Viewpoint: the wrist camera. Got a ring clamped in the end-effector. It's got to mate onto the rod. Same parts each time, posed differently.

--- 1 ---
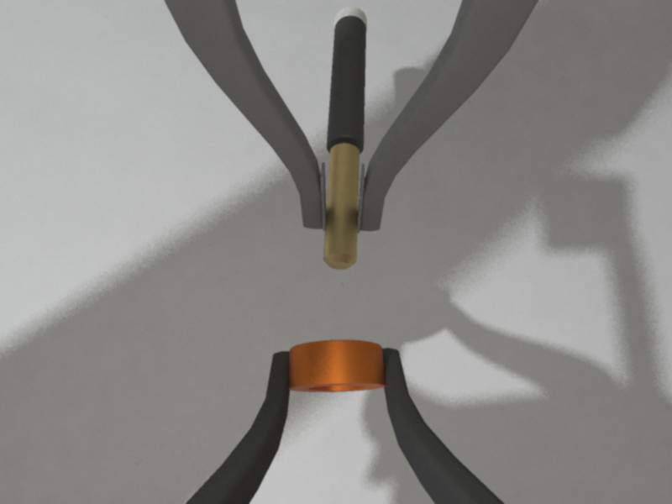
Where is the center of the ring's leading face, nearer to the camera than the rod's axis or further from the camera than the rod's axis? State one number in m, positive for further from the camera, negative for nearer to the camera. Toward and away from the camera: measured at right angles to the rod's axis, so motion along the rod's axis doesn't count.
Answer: -0.001
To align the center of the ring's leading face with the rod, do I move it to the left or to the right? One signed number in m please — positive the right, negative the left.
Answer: 0.000
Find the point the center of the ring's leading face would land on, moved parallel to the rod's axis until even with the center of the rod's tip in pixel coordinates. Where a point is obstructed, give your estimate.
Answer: [339, 265]
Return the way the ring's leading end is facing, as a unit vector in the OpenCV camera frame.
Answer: [-0.03, -0.91, 0.40]

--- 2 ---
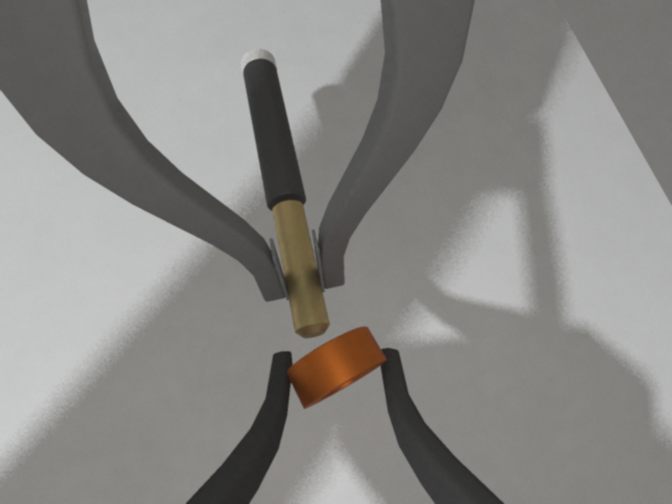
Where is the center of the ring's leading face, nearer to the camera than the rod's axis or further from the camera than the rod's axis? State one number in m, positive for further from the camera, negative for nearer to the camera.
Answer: -0.002
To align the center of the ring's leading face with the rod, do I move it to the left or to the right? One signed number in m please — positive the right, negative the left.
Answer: -0.003
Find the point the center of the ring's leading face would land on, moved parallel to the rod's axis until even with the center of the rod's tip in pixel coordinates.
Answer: [323, 331]
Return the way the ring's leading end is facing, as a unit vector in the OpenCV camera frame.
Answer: [-0.48, -0.81, 0.34]

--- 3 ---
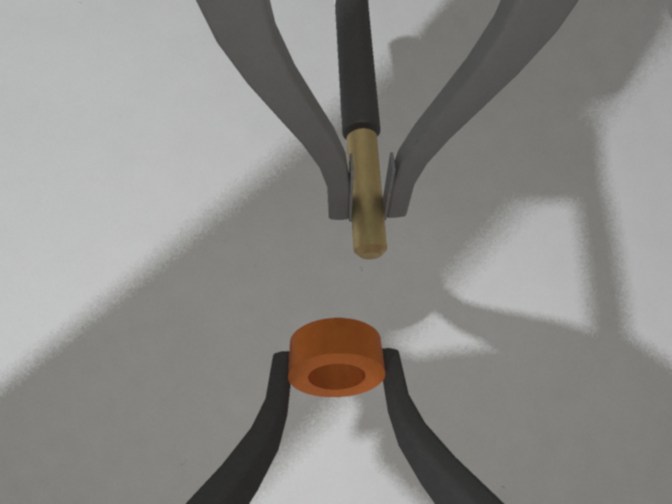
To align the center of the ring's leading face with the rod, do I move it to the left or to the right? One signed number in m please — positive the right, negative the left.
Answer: 0.012
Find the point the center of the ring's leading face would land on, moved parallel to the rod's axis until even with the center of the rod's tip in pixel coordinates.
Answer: [331, 257]
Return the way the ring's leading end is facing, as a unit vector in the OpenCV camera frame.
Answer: [-0.04, -0.73, 0.68]

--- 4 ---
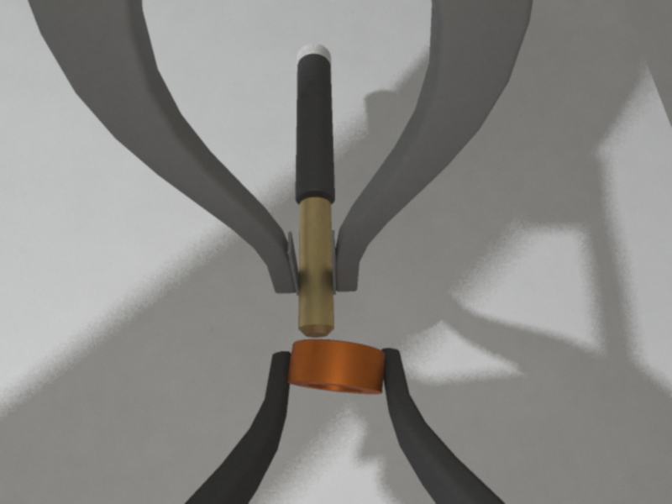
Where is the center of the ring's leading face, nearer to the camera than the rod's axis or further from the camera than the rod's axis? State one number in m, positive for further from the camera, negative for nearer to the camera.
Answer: -0.001
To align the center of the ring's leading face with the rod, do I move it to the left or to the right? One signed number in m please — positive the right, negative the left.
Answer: -0.006
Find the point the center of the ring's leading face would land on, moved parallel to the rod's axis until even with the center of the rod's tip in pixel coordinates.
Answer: [338, 334]
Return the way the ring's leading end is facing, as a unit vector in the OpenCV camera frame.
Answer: [0.11, -0.91, 0.39]

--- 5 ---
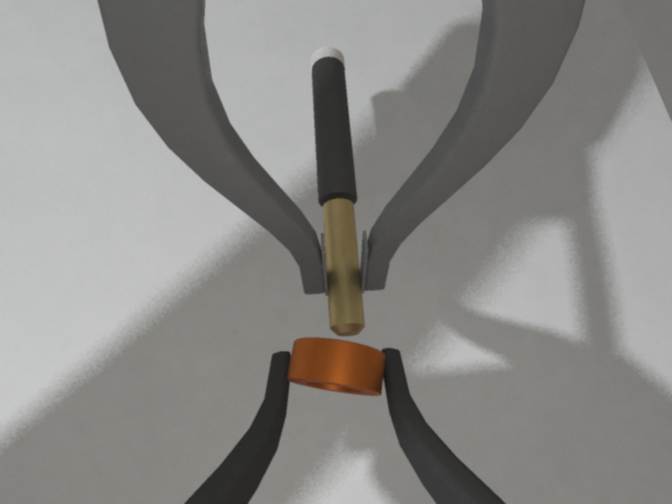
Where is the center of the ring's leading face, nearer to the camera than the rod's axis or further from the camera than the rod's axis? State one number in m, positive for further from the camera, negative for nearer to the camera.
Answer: -0.003
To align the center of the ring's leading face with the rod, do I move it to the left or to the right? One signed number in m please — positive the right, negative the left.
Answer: 0.003
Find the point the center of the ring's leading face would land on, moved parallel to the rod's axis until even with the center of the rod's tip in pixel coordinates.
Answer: [338, 332]
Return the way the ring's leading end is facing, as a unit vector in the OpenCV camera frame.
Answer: [0.15, -0.90, 0.40]

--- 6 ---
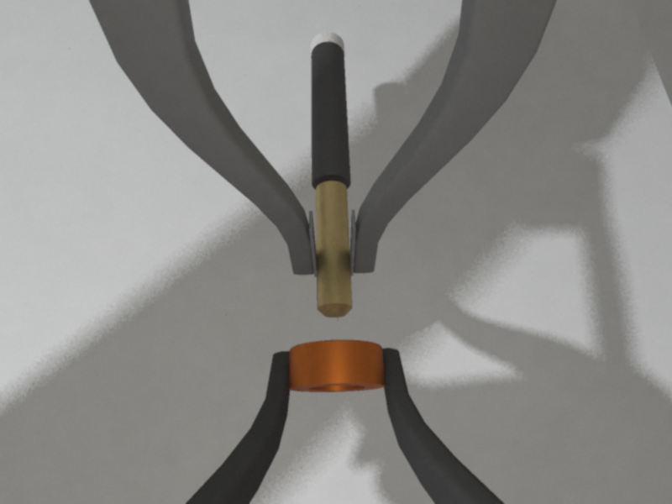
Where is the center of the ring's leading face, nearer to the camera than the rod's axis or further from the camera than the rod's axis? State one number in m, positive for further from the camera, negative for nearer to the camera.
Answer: 0.000
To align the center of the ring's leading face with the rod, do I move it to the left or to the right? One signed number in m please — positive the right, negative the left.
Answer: 0.000
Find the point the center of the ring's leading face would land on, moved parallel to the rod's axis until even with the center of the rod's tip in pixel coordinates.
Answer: [334, 314]
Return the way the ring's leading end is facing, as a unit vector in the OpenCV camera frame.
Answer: [-0.03, -0.91, 0.40]

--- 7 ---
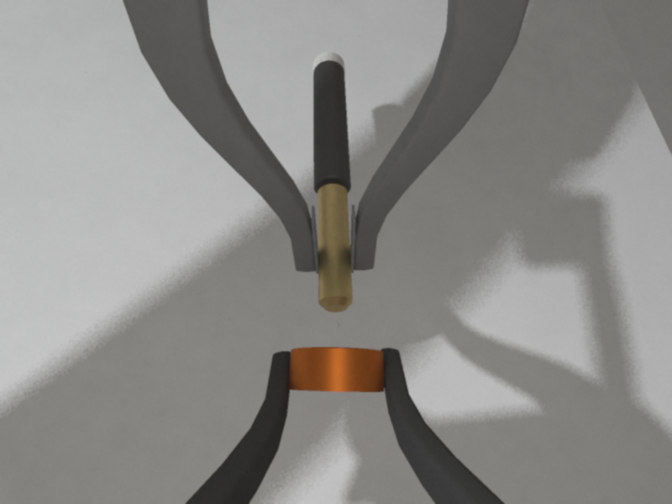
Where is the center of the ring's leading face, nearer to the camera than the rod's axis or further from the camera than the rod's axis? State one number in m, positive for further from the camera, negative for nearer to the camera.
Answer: -0.002
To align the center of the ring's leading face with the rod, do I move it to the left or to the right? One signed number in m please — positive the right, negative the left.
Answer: 0.000
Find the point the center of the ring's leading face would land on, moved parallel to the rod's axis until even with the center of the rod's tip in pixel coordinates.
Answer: [335, 306]
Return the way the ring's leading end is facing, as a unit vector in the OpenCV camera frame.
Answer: [0.02, -0.95, 0.31]

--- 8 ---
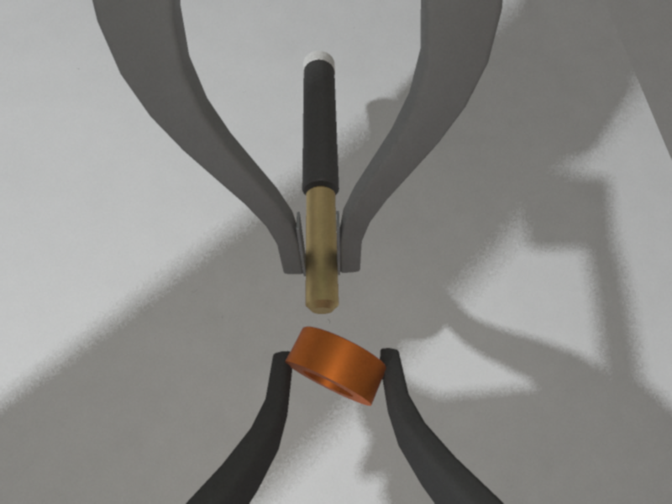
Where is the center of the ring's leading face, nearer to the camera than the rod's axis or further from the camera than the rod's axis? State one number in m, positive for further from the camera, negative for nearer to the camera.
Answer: -0.006
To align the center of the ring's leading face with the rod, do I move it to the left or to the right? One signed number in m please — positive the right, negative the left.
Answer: -0.006
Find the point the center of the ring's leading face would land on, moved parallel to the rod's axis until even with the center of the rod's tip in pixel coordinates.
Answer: [342, 304]
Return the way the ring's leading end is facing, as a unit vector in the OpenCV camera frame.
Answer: [0.43, -0.82, 0.39]
